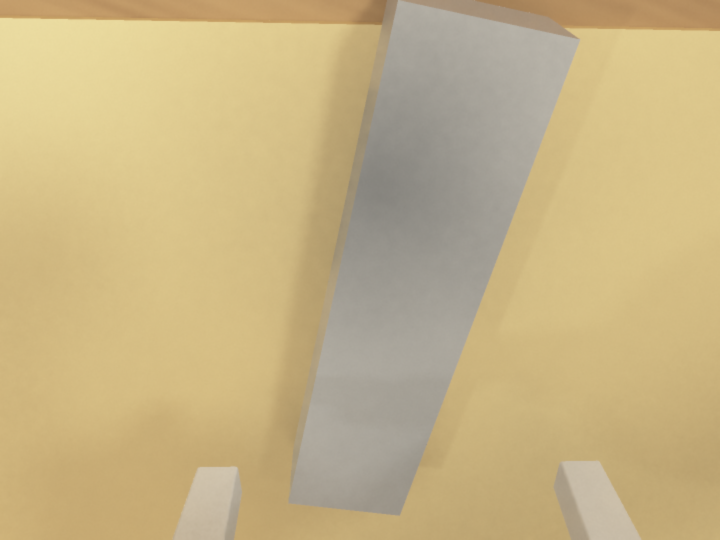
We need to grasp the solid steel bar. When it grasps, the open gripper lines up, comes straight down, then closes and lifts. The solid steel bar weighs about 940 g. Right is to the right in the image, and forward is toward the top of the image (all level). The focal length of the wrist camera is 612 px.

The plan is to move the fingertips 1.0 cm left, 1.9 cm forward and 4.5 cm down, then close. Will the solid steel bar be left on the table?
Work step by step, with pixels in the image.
Open fingertips: (220, 295) and (483, 292)
Their height above the table: 0.9 cm
Way in: clear.
The fingers overlap it by 1.3 cm from their tips.
Width at the pads: 3.7 cm
Once gripped, the pads press on it about 10° from head-on.
Weight: about 940 g
Center of mass: (396, 301), 0.1 cm horizontally from the middle of where it's gripped
The pads can hold that.
Answer: No
